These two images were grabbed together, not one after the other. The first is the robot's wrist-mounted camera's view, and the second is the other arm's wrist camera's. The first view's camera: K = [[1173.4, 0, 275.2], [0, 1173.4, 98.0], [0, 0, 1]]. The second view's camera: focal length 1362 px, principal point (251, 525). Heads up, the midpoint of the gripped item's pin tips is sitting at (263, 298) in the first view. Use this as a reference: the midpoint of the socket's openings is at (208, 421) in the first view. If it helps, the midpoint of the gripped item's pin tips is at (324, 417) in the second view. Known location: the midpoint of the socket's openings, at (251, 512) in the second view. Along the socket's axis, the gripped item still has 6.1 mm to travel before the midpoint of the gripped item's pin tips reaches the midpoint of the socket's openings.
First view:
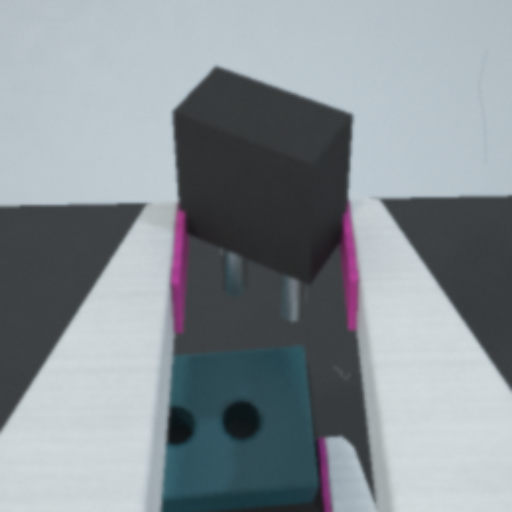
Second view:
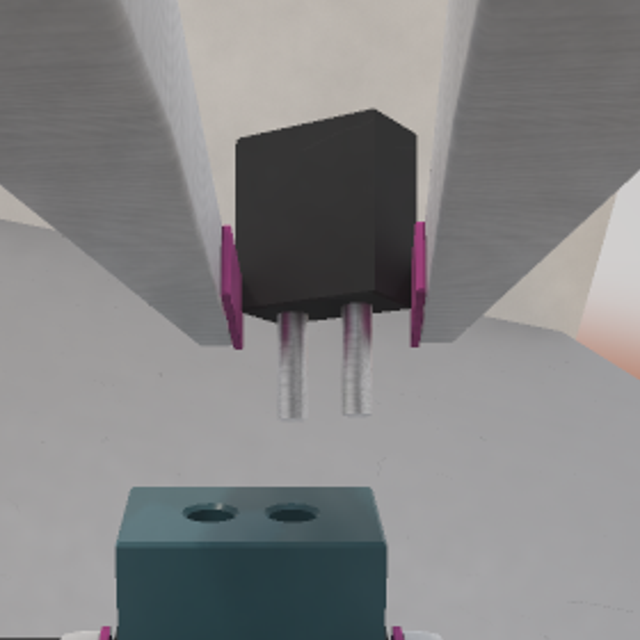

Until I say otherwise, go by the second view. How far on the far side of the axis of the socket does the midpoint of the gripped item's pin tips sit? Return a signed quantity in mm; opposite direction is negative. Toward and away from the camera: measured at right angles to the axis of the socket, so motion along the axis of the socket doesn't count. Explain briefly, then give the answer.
The second view: leading end at (324, 417), socket at (251, 512)
The first view: leading end at (263, 298), socket at (208, 421)
Let g be the gap along the axis, d the offset away from the second view's camera, and s the offset to the right in the second view
s ≈ 7.3 mm
In the second view it looks 10.0 mm out along the axis: 0.94 g + 0.33 d - 0.01 s = 10.0
In the first view it looks 13.7 mm out along the axis: 0.21 g + 0.98 d - 0.05 s = 13.7
Solving: g = 6.1 mm, d = 13.0 mm
Answer: 13.0
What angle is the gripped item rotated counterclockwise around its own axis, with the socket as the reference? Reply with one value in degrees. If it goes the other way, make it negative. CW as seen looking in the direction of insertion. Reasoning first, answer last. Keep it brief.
Across its leading end, its midline runs from (280, 420) to (369, 414)
Matched to the socket, that would run from (271, 417) to (376, 418)
So it's rolled about 35° clockwise
Answer: -35
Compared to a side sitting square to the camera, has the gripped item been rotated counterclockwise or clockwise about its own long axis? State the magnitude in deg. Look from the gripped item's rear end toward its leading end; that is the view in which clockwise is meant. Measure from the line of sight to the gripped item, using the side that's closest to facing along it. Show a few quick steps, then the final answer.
Across its leading end, its midline runs from (280, 420) to (369, 414)
Square to the camera, that would run from (271, 417) to (376, 417)
So it's rolled about 31° clockwise
Answer: 31° clockwise
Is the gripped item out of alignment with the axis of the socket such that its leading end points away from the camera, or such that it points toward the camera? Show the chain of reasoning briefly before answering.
If it were straight, the gripped item would be seen about 75° from end-on
It's seen about 97° from end-on
Its rear end leans 97 - 75 = 22° away from the camera, so its leading end points toward the camera
Answer: toward
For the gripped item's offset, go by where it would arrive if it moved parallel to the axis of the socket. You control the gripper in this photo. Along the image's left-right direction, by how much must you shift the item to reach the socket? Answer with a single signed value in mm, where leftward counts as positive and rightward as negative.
+7.3 mm
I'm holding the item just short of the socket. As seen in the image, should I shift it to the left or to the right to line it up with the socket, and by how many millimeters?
To the left, 7.3 mm
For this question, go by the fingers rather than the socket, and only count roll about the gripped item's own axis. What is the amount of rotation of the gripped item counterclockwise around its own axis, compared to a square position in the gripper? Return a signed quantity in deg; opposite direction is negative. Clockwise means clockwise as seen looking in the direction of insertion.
-30
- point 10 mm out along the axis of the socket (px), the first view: (206, 402)
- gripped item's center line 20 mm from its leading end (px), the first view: (262, 180)
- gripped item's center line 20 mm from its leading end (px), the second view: (325, 229)
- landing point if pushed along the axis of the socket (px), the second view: (323, 472)
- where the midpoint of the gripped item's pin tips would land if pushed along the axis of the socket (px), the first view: (262, 313)
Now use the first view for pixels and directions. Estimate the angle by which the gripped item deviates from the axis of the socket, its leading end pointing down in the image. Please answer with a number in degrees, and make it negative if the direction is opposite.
23
